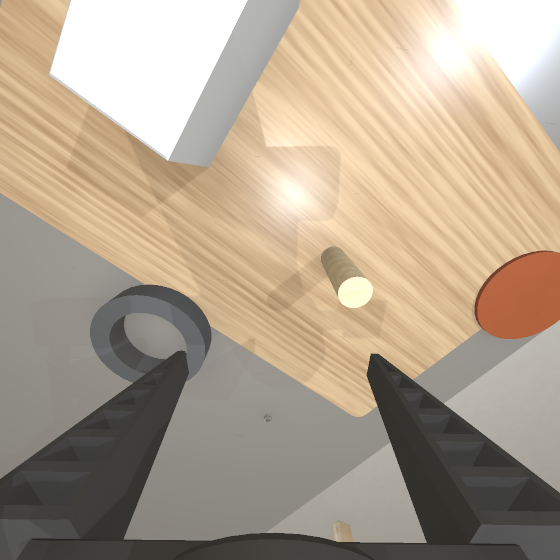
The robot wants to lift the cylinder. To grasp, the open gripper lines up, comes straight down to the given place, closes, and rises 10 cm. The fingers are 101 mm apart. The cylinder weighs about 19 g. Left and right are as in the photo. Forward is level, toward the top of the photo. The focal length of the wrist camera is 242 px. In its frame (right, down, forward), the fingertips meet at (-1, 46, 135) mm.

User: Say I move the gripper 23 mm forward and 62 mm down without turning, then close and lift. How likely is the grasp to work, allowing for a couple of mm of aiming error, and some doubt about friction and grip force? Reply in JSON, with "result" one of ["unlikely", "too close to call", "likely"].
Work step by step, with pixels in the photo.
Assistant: Open fingertips: (212, 280) and (345, 282)
Their height above the table: 54 mm
Way in: a finger hits the cylinder at (355, 284).
Answer: {"result": "unlikely"}
